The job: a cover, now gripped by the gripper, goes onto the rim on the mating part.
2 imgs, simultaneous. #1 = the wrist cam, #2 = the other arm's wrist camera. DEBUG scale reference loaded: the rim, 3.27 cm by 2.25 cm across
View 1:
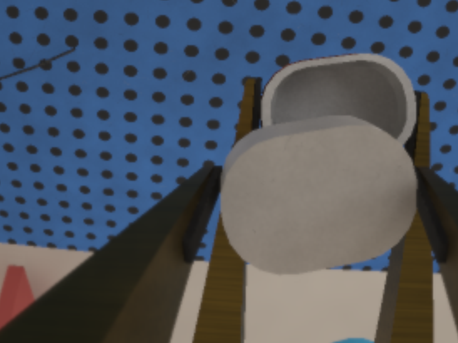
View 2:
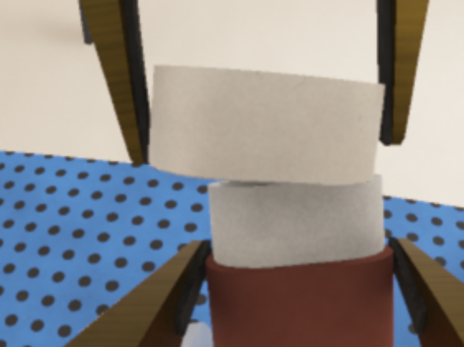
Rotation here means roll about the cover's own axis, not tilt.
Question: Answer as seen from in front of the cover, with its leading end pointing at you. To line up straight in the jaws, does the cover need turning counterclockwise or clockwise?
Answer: counterclockwise

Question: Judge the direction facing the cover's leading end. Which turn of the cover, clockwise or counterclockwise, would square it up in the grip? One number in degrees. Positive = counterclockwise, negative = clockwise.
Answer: 8

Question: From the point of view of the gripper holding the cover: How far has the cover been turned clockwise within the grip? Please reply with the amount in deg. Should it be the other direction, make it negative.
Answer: -8
